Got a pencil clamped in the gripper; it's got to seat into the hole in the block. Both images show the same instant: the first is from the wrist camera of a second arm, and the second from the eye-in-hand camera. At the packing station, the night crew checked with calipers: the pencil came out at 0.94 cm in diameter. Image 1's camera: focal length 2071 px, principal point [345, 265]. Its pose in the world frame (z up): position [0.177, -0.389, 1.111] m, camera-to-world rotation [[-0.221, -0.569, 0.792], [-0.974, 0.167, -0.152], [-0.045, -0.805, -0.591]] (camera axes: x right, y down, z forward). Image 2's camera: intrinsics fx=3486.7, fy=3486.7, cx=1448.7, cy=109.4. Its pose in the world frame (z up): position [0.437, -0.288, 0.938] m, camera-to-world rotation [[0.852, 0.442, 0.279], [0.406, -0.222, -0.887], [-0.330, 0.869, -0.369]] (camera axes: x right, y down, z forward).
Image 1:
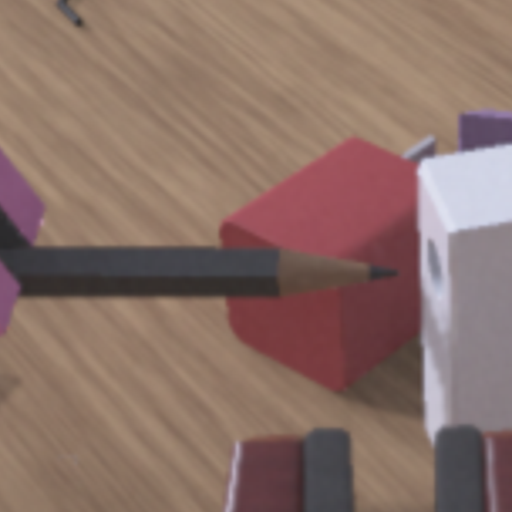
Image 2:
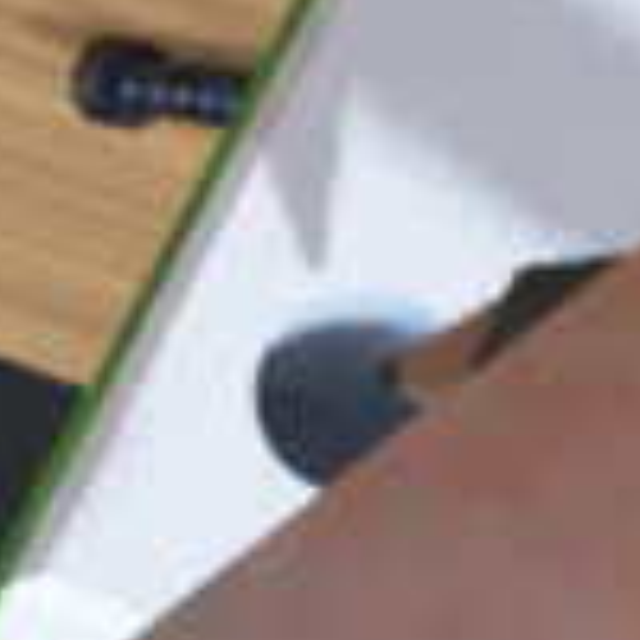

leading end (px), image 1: [398, 272]
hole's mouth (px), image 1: [435, 267]
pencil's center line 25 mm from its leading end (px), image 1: [248, 272]
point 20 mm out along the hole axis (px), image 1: [317, 288]
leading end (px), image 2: [385, 376]
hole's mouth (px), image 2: [365, 393]
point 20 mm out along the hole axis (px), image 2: [427, 321]
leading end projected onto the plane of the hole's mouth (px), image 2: [367, 396]
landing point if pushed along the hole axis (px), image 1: [434, 266]
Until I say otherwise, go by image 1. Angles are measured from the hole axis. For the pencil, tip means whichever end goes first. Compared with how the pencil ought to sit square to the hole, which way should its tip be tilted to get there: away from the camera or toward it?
Away from the camera
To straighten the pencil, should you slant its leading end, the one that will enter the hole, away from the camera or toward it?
away
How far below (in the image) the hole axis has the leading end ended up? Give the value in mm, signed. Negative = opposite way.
-0.2
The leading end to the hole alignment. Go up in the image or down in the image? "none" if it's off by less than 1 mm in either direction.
none
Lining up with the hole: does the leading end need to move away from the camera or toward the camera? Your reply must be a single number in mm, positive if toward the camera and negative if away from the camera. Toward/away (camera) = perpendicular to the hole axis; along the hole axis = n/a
0.1
